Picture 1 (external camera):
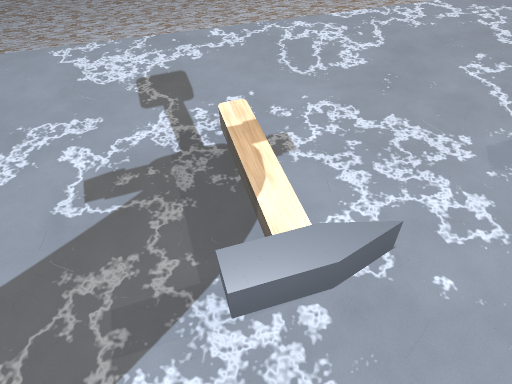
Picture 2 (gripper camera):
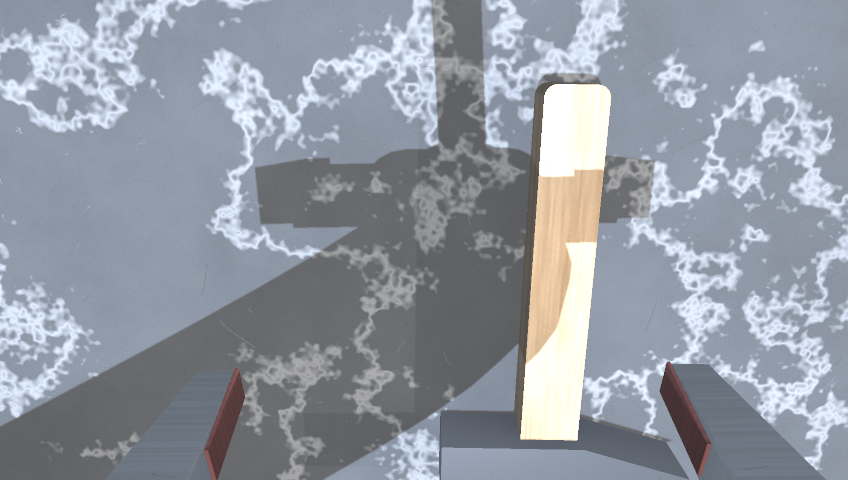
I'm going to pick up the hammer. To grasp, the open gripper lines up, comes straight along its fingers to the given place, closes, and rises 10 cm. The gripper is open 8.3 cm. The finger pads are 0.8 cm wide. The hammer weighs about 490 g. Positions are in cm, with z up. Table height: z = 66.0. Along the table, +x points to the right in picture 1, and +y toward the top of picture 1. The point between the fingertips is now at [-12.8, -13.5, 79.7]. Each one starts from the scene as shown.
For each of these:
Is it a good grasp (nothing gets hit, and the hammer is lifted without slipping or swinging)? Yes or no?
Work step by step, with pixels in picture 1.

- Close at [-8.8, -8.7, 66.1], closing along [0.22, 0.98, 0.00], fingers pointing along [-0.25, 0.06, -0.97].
Open fingertips: [230, 165] and [254, 104]
Their height above the table: 0.1 cm
Way in: a finger hits the hammer at [240, 148].
Answer: No

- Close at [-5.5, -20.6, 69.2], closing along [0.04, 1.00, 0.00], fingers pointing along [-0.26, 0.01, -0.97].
Open fingertips: [299, 286] and [294, 166]
Their height above the table: 3.2 cm
Way in: clear.
Between the pads: nothing. They close 0.4 cm short of it.
Answer: No

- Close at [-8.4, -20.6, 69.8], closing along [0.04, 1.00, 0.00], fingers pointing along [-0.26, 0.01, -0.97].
Open fingertips: [235, 281] and [246, 161]
Their height above the table: 3.8 cm
Way in: clear.
Between the pads: nothing. They close 1.1 cm short of it.
Answer: No

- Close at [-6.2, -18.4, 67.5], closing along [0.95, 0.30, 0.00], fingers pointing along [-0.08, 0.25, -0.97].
Open fingertips: [215, 226] and [342, 193]
Their height above the table: 1.5 cm
Way in: clear.
The fingers overlap it by 0.6 cm from their tips.
Width at the pads: 2.3 cm
Once gripped, the pads press on it head-on.
Weight: about 490 g
Center of mass: [293, 253]
The pads can hold that.
Answer: Yes
